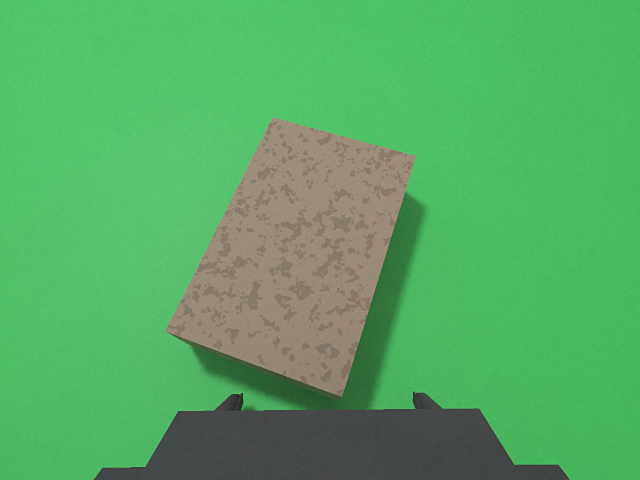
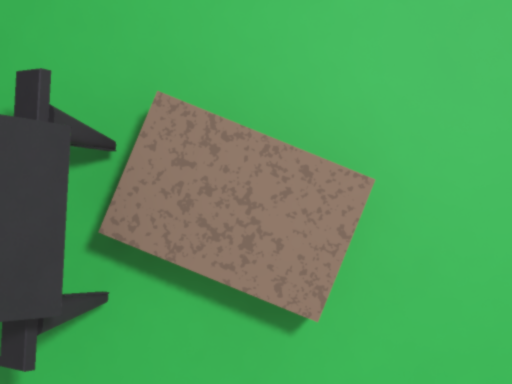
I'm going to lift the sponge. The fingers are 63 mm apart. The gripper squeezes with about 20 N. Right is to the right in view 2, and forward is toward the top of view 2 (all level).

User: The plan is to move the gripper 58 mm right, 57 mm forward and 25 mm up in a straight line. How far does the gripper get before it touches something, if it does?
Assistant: About 27 mm
